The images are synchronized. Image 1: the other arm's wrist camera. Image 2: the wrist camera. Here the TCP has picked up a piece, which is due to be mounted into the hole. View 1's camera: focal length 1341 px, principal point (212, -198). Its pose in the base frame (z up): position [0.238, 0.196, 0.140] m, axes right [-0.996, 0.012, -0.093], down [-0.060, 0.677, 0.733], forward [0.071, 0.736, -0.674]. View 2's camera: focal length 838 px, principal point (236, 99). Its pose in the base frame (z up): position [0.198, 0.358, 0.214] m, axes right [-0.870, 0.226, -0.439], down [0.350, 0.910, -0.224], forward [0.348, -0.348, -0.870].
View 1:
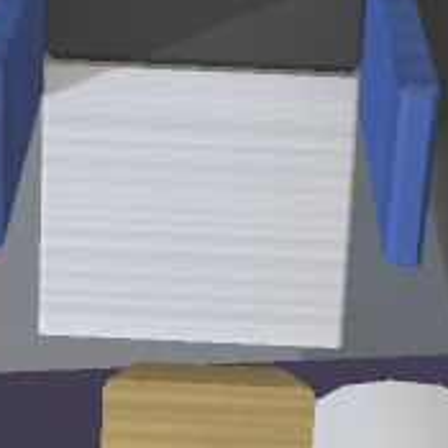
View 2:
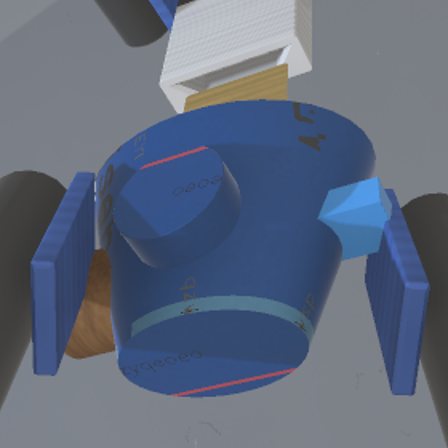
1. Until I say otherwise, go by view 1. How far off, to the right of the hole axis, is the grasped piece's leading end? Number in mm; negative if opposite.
2

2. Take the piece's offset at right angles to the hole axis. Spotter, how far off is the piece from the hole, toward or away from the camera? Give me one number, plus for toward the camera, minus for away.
+1 mm

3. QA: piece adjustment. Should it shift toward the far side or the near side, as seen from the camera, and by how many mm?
Far side, 1 mm

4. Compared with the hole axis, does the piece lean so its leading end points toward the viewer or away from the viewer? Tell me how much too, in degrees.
0 degrees
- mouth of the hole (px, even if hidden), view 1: (191, 315)
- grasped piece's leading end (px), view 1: (210, 374)
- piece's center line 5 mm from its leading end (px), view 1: (207, 426)
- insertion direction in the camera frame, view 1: [0.04, -0.98, -0.22]
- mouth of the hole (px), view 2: (234, 76)
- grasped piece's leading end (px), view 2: (239, 85)
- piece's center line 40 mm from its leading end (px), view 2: (218, 287)
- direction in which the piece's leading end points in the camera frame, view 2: [0.07, -0.62, 0.78]
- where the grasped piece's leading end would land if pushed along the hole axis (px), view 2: (241, 67)
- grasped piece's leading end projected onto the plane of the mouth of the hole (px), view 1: (212, 324)

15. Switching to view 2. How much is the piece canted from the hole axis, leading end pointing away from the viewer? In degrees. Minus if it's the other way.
0
